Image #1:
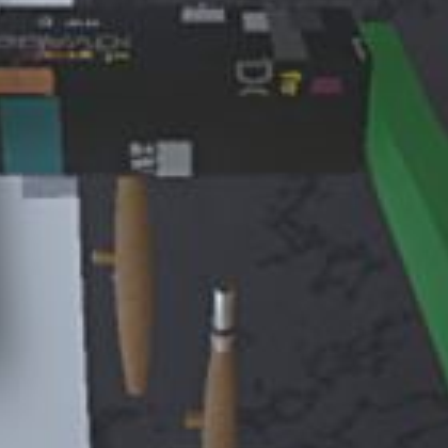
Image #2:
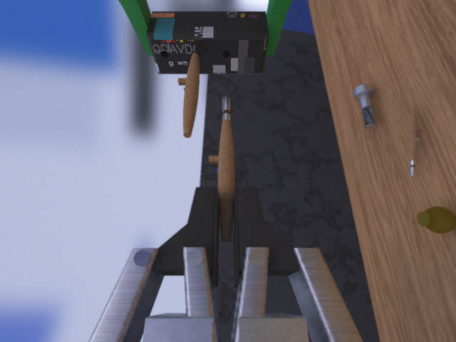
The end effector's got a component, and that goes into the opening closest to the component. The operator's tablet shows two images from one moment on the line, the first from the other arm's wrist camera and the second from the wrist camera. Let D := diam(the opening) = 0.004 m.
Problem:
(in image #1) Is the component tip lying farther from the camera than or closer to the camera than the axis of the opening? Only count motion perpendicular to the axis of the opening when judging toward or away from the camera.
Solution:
Farther
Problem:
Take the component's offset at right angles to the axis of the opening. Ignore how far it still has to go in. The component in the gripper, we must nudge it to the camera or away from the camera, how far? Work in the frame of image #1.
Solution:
To the camera, 2.3 mm.
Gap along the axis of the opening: 29.9 mm
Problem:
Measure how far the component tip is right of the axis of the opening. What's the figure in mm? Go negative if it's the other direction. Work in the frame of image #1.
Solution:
-0.1
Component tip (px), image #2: [226, 98]
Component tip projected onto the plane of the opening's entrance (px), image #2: [226, 58]
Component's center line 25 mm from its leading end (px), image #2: [226, 141]
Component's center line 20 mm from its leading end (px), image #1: [221, 368]
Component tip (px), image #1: [223, 288]
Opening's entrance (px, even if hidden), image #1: [228, 153]
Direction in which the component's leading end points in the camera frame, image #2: [0.00, -0.88, 0.48]
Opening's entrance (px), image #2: [226, 54]
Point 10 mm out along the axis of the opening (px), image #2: [226, 66]
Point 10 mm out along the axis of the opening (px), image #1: [226, 204]
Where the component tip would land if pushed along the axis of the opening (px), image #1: [228, 147]
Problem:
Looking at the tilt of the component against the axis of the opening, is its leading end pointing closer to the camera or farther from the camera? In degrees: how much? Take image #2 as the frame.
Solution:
0°
